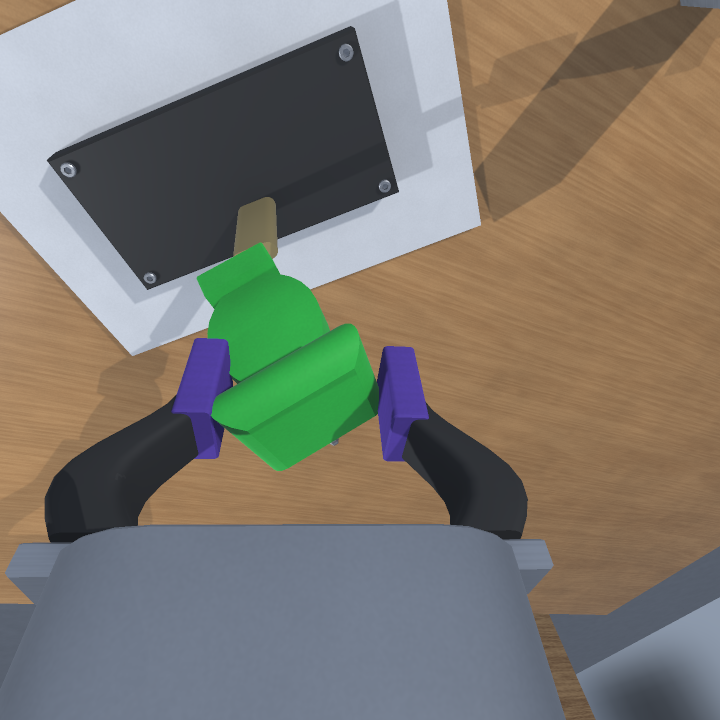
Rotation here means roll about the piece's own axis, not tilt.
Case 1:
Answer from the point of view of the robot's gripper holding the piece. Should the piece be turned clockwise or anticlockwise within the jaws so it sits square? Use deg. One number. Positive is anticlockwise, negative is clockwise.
-21

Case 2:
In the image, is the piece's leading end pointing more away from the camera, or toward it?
away
